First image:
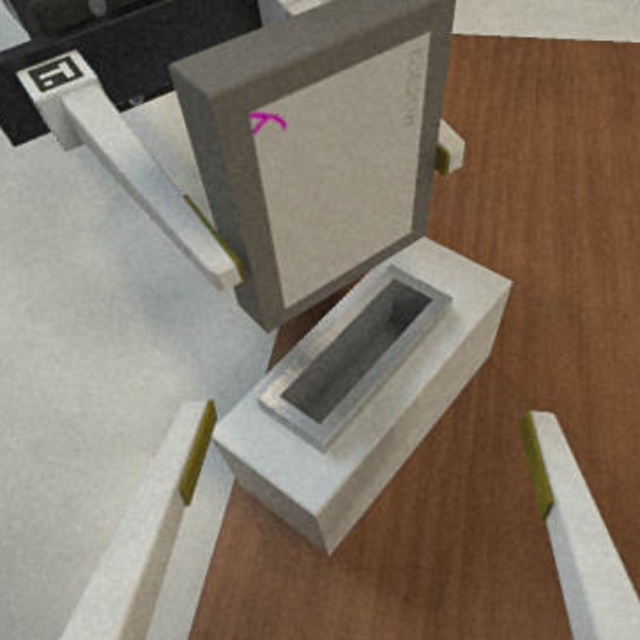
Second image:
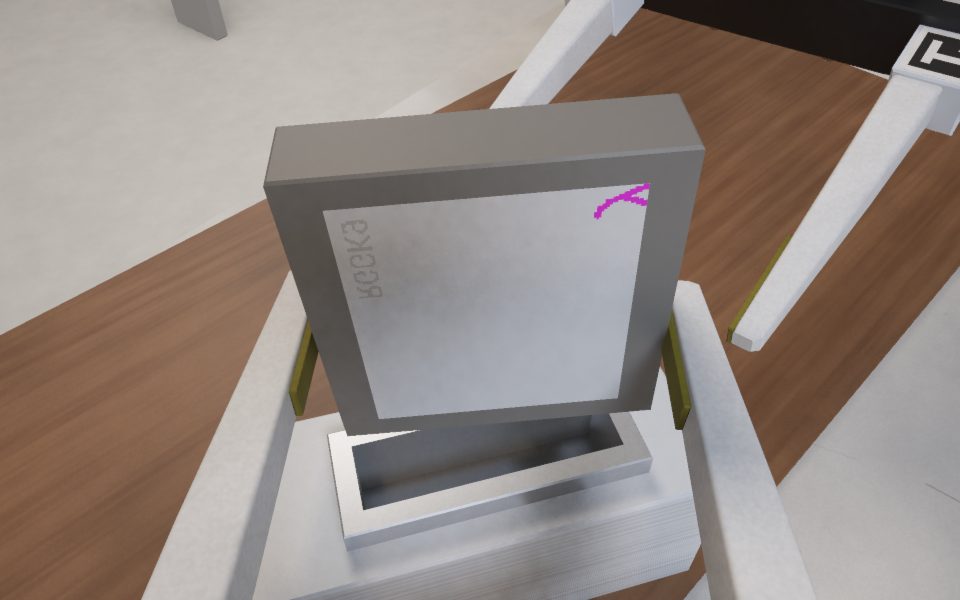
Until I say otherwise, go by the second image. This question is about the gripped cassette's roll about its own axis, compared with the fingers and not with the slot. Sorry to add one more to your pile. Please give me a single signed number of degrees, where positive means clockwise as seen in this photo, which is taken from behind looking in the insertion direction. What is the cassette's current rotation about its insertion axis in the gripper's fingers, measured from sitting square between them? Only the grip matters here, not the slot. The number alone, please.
-6
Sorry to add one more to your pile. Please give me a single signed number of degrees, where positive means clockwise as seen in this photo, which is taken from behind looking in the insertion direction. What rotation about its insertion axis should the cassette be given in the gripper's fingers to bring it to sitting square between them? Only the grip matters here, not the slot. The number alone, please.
6
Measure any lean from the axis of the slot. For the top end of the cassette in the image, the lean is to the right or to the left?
left
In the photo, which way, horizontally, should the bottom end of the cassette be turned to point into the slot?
Left
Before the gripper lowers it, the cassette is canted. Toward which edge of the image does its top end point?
Left
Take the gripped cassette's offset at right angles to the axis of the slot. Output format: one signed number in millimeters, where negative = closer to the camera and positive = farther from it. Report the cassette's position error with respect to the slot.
-6.9
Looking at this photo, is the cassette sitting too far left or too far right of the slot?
It's sitting too far right.
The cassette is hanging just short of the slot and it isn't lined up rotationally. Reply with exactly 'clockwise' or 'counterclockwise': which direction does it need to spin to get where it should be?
counterclockwise
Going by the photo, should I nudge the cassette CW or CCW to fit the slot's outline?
Nudge it 12° CCW.
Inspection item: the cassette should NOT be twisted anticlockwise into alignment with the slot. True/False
False
